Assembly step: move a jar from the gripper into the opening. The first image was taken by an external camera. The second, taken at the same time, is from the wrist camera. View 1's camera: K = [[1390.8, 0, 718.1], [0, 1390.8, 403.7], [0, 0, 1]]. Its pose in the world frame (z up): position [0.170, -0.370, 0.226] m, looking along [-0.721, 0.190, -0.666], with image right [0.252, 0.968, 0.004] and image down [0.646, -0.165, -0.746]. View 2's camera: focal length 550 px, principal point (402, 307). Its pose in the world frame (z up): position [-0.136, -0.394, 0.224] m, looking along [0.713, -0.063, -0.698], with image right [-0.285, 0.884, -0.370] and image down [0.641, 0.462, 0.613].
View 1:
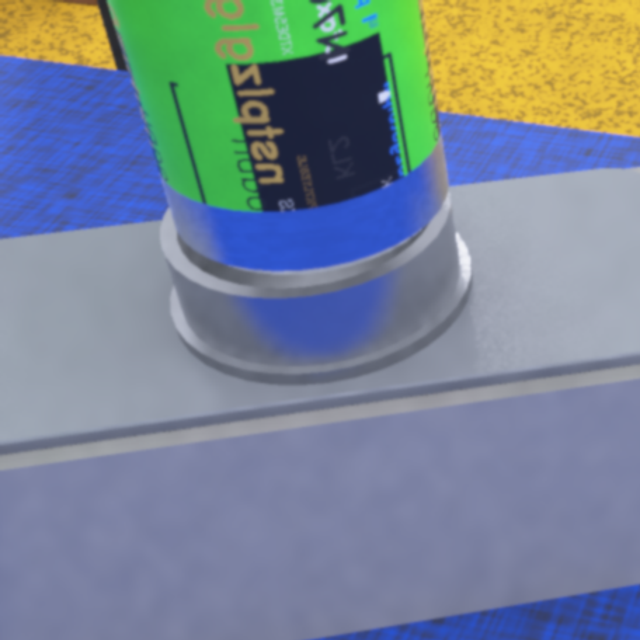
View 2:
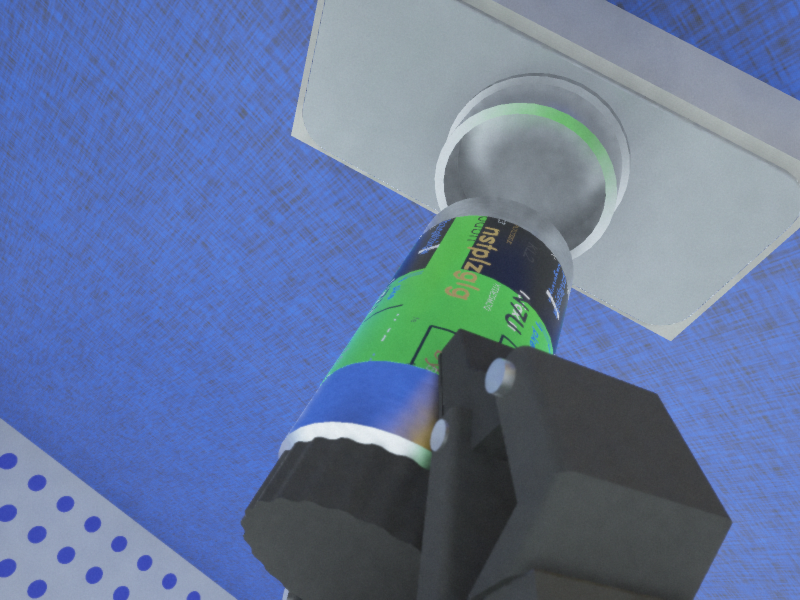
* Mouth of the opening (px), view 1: (307, 212)
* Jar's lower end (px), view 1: (315, 205)
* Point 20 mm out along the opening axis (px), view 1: (285, 115)
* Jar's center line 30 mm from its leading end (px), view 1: (278, 38)
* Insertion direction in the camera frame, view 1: [0.00, 0.75, 0.67]
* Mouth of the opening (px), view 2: (520, 193)
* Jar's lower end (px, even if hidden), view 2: (494, 263)
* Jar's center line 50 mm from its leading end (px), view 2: (442, 382)
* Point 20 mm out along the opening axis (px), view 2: (503, 230)
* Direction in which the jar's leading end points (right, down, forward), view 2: [0.36, -0.59, 0.72]
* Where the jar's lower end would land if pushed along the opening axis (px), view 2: (504, 242)
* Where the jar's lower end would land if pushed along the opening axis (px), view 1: (328, 263)
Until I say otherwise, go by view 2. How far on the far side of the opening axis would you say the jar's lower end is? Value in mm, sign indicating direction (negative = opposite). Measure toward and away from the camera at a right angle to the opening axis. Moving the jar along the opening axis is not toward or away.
17.2
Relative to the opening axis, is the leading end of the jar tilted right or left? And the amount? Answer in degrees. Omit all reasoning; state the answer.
0°
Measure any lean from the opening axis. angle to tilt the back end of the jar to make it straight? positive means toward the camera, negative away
-2°
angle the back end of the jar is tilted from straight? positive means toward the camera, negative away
+2°
